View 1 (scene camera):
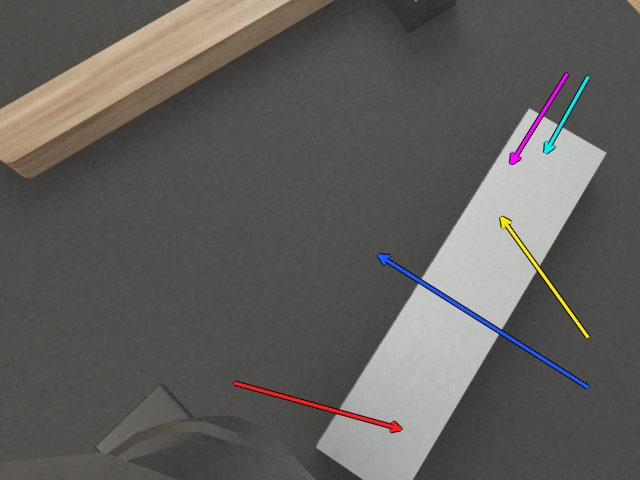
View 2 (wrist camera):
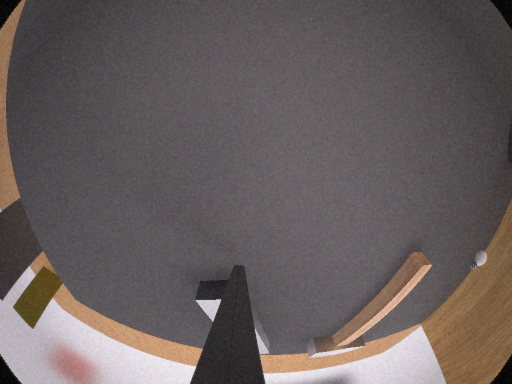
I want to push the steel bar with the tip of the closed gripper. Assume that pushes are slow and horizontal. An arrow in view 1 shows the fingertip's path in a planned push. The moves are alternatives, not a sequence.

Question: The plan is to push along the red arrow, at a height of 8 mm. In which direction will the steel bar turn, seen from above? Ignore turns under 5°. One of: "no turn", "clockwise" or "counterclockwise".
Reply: counterclockwise

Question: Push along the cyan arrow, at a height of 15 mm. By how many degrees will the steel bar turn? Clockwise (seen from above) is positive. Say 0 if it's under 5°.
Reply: 0

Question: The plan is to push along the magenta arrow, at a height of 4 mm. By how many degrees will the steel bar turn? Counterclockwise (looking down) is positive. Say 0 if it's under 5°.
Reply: 0
